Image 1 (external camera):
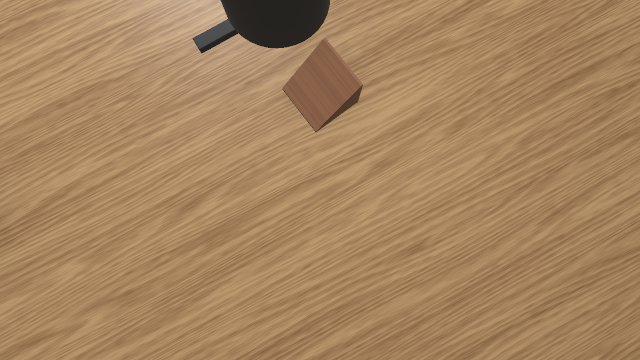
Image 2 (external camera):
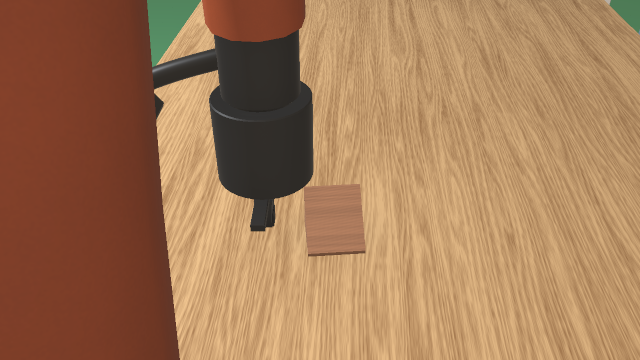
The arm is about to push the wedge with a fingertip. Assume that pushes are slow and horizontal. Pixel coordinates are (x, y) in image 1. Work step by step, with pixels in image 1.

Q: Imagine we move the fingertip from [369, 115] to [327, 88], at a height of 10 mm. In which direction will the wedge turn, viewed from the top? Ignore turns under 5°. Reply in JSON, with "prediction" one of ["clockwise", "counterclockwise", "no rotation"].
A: Center of mass: [326, 85]
Looking along the push, its line passes 1 mm left of the center of mass.
That leaves almost no lever to turn it.
Answer: {"prediction": "no rotation"}
